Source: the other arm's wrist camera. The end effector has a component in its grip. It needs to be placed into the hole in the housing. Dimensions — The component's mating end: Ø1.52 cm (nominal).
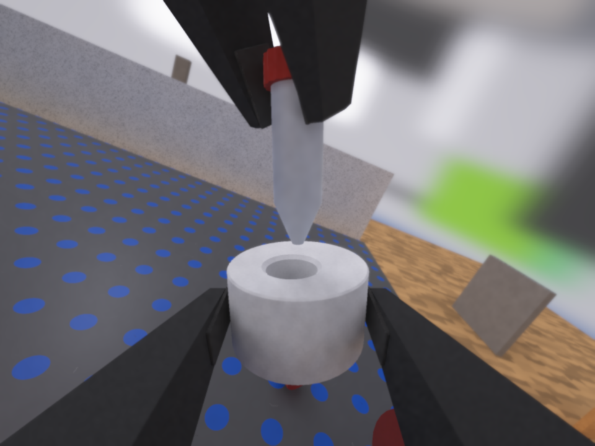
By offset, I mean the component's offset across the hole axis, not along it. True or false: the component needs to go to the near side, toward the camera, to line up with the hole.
True
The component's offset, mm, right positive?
2 mm
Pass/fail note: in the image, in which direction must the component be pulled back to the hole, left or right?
Left
